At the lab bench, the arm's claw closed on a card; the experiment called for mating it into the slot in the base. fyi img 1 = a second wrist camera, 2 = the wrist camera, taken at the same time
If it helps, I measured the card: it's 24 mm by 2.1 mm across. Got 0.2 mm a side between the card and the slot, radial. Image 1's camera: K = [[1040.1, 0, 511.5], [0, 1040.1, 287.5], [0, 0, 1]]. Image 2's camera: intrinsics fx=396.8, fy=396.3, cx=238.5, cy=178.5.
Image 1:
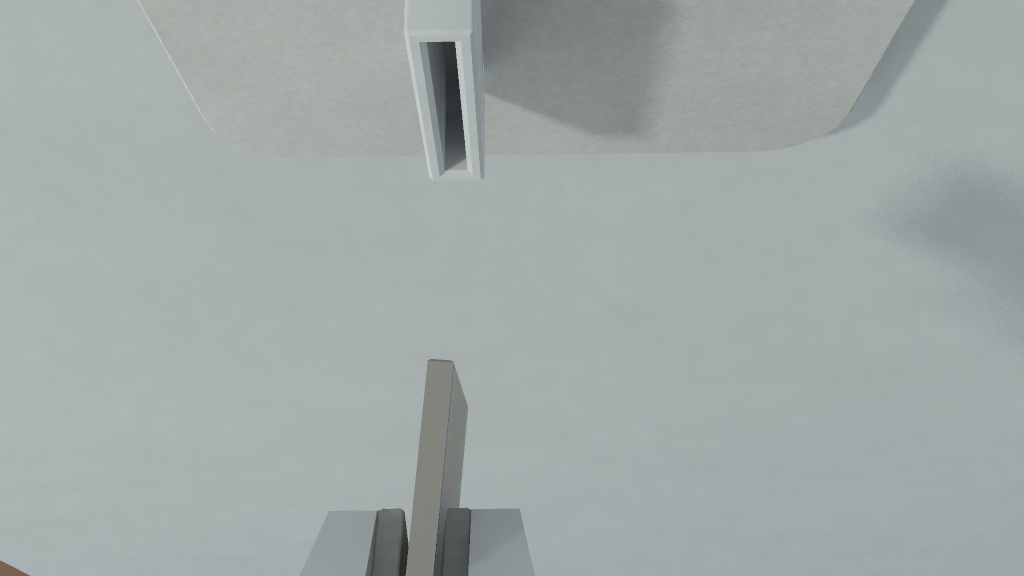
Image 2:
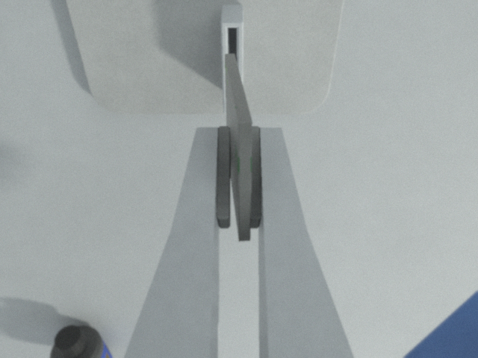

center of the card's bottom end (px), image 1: x=450, y=384
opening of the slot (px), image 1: x=449, y=117
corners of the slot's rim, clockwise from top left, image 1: x=426, y=45, x=454, y=45, x=467, y=174, x=444, y=174
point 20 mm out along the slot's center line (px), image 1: x=447, y=312
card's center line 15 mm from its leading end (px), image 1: x=434, y=552
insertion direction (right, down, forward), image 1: [-0.01, -0.94, 0.35]
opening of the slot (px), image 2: x=232, y=71
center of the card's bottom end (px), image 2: x=230, y=105
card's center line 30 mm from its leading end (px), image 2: x=243, y=181
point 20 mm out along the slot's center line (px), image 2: x=231, y=107
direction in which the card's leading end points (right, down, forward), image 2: [-0.09, -0.57, 0.82]
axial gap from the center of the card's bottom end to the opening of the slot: 25.6 mm
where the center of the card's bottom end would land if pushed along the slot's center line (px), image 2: x=231, y=58
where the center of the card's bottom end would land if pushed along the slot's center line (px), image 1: x=452, y=136
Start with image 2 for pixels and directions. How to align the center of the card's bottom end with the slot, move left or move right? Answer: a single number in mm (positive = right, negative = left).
+0.3
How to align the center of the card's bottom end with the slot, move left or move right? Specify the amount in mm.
right, 0.3 mm
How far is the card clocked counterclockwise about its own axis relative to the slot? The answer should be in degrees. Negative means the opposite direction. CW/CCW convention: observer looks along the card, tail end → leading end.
0.0
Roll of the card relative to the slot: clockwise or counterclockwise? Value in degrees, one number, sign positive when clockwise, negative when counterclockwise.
0.0
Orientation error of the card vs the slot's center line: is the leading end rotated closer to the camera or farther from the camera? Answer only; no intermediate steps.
farther
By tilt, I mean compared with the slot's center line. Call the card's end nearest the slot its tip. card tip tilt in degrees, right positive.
-5.0
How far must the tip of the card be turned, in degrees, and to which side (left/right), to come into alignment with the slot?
5.0 degrees, right
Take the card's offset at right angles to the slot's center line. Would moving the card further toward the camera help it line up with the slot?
No
